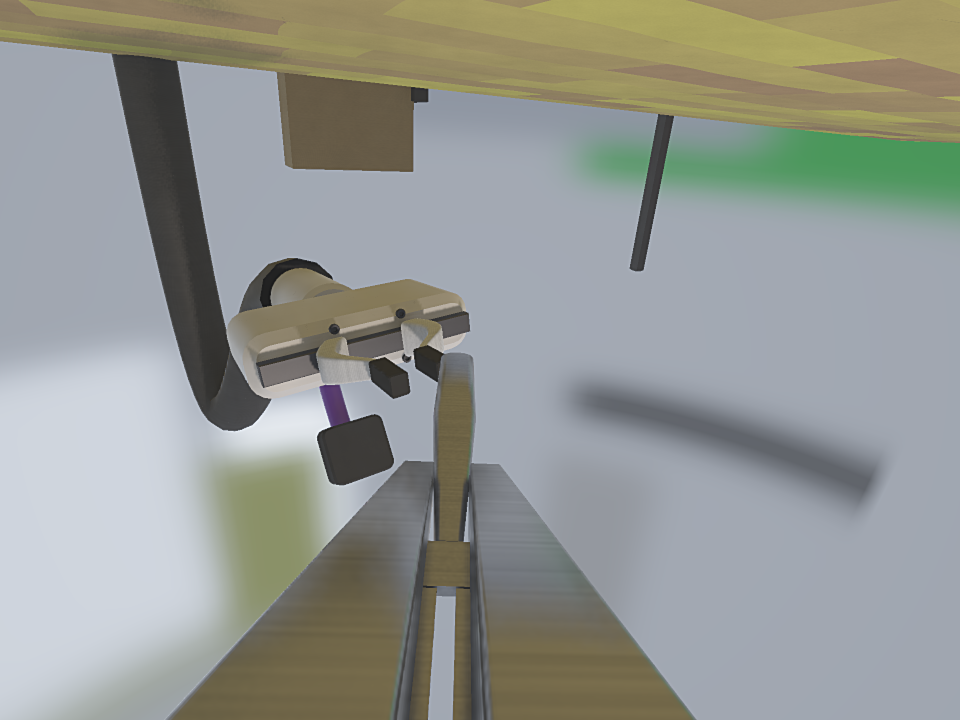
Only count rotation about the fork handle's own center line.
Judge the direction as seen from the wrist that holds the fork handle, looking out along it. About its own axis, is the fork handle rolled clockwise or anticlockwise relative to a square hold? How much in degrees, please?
0°
